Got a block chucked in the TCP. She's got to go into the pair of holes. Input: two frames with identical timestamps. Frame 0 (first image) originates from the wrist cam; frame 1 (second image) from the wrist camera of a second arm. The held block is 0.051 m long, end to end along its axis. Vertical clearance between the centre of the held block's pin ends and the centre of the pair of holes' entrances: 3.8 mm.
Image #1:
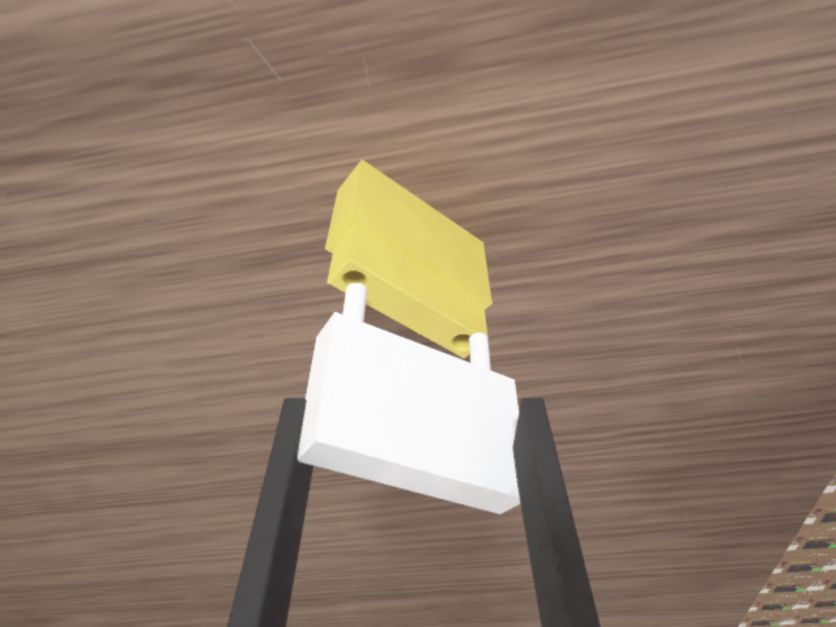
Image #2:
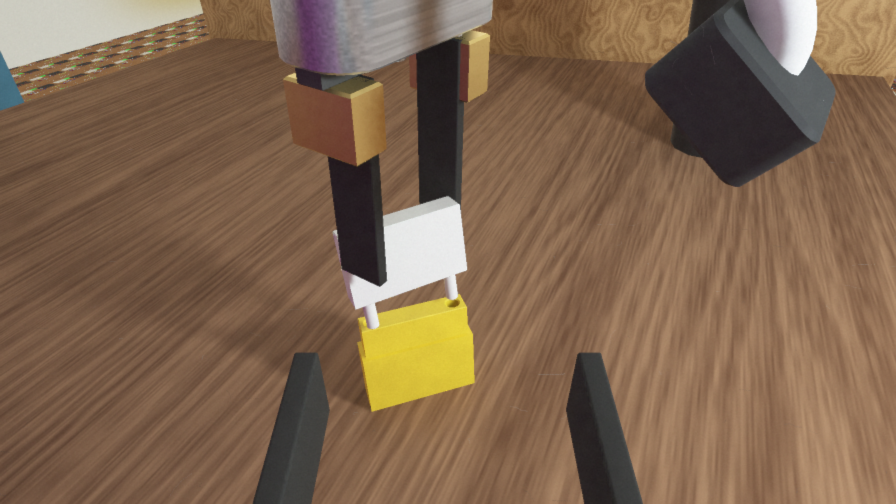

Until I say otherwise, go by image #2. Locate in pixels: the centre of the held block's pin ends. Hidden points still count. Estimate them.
[413, 311]
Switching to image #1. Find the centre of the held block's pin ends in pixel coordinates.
[420, 314]
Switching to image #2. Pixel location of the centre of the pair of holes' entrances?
[412, 312]
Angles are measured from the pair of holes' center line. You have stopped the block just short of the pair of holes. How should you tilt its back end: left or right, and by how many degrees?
Right, 3.3°
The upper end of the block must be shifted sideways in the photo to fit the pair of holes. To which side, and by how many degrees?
Right, 3.3°
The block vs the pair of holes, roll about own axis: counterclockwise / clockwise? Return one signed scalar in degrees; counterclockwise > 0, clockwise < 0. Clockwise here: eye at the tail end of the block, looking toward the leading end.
7.6
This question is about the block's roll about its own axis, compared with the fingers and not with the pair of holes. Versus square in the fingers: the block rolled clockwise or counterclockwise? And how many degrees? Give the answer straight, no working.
Clockwise, 30.2°
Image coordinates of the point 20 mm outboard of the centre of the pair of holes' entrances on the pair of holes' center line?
[408, 279]
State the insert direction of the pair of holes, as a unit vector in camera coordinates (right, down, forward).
[0.05, 0.83, 0.55]
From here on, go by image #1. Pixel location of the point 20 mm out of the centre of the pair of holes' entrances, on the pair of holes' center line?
[410, 363]
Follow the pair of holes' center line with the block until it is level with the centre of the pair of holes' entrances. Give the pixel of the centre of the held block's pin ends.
[420, 305]
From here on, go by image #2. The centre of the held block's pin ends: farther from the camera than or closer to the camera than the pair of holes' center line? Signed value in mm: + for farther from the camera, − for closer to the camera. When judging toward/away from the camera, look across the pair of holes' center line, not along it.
-4.2
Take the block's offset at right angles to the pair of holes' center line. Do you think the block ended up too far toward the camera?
Yes
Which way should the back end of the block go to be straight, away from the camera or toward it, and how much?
Toward the camera, 3.6 degrees.
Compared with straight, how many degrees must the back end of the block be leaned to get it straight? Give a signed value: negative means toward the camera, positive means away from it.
-3.6°
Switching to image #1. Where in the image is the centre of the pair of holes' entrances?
[411, 313]
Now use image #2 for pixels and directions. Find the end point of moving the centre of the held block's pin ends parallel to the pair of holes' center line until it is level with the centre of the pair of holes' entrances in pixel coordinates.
[414, 317]
